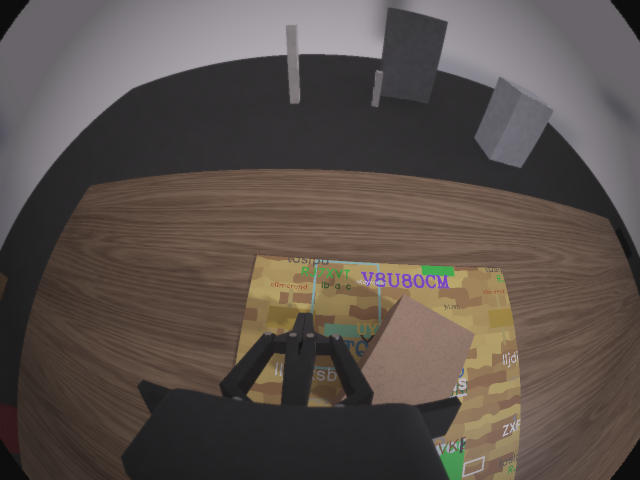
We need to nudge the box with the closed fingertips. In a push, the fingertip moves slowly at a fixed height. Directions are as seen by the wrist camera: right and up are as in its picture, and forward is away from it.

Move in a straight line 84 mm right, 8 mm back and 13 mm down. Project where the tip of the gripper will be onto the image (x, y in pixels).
[414, 332]

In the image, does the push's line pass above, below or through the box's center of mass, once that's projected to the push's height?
Above it

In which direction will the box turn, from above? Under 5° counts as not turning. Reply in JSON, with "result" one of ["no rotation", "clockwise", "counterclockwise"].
{"result": "clockwise"}
